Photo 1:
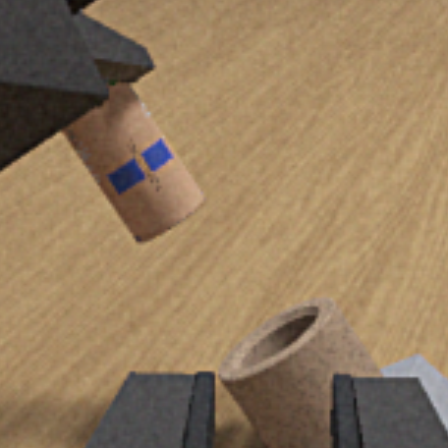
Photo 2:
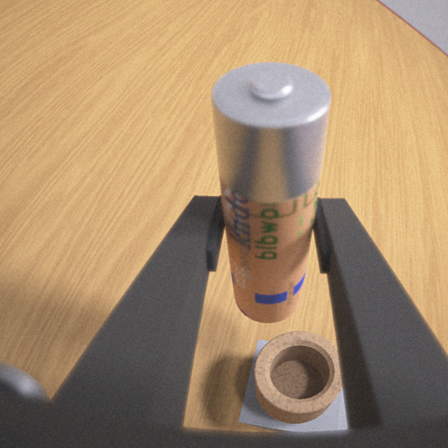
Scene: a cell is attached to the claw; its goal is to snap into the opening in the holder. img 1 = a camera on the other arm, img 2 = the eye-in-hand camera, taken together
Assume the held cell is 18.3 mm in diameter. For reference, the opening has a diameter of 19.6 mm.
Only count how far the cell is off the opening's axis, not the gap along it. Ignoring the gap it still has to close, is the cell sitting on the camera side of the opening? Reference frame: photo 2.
No
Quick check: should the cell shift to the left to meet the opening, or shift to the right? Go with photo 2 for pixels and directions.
It should shift to the right.
